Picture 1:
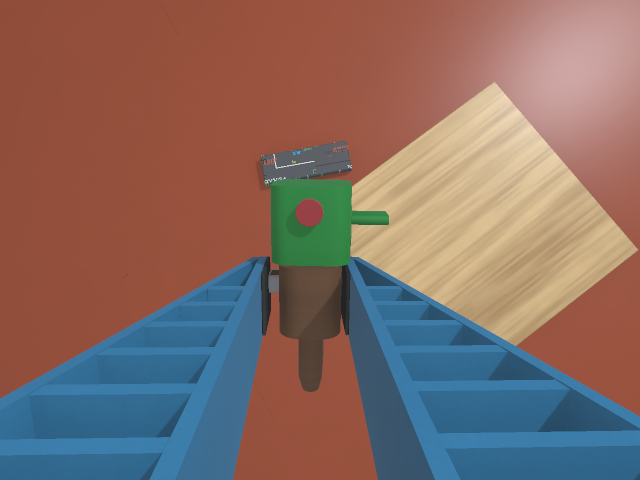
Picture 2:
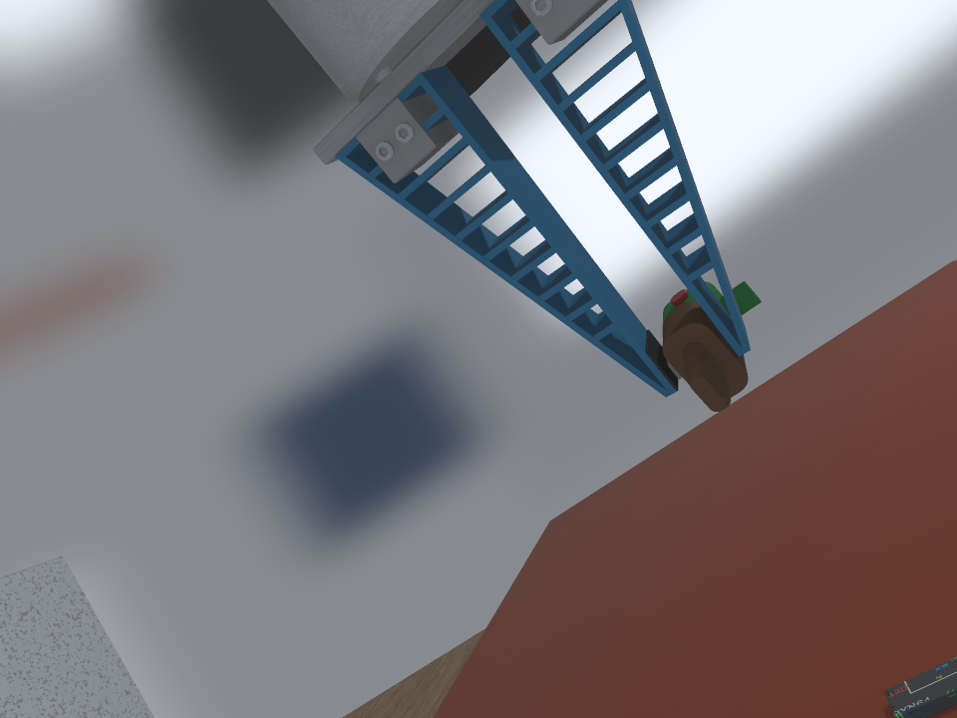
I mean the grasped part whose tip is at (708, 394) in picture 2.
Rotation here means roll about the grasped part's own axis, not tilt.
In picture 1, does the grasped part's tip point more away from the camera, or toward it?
away

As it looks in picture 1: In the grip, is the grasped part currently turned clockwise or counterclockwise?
clockwise

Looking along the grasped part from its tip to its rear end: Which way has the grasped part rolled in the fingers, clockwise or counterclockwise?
counterclockwise
